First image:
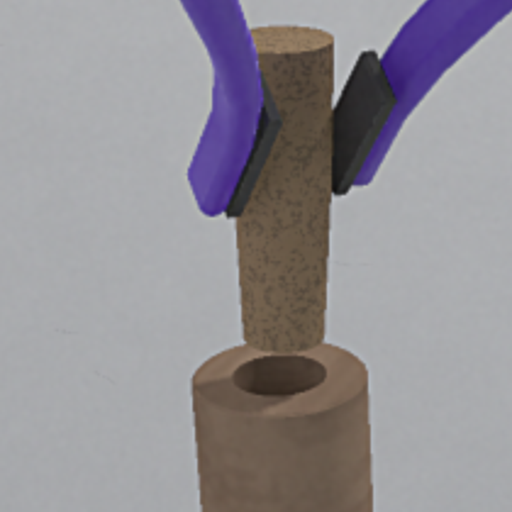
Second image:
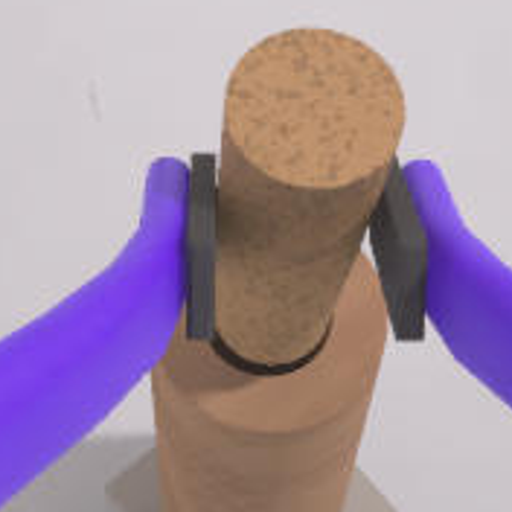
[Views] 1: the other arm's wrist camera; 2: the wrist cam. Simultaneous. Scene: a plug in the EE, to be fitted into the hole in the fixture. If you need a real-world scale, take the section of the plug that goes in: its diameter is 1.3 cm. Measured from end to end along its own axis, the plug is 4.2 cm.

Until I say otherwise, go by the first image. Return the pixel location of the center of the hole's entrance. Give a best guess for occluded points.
[279, 374]
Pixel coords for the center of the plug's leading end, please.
[283, 336]
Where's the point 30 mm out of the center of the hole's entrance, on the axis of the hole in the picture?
[267, 171]
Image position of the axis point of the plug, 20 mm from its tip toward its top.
[282, 198]
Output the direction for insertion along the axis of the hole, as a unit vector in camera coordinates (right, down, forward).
[0.07, 0.93, 0.37]
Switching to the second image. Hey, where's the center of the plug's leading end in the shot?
[270, 310]
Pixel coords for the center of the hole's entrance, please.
[267, 314]
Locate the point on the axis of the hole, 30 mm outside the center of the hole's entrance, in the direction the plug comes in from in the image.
[278, 185]
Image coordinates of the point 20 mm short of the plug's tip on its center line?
[289, 225]
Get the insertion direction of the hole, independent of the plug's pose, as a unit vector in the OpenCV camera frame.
[-0.02, 0.45, 0.89]
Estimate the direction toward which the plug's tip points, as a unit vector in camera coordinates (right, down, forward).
[-0.07, 0.45, 0.89]
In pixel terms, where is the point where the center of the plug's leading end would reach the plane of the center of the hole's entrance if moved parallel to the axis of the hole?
[268, 334]
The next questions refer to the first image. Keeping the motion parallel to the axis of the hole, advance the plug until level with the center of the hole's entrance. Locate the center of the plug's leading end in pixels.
[286, 380]
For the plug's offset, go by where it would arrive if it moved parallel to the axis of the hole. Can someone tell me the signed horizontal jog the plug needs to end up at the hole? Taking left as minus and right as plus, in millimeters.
-1 mm
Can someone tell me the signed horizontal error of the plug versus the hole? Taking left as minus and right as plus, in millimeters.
+1 mm
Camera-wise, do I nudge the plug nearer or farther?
farther
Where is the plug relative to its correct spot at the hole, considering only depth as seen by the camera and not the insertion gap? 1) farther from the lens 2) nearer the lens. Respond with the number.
2
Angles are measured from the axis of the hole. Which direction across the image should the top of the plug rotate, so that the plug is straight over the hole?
Left
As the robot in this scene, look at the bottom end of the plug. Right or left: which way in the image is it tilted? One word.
left
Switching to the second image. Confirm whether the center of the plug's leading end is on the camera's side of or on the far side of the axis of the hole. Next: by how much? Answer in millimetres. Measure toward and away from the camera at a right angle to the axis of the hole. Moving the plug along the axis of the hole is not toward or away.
2 mm to the camera's side
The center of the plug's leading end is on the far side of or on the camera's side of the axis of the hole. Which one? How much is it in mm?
2 mm to the camera's side
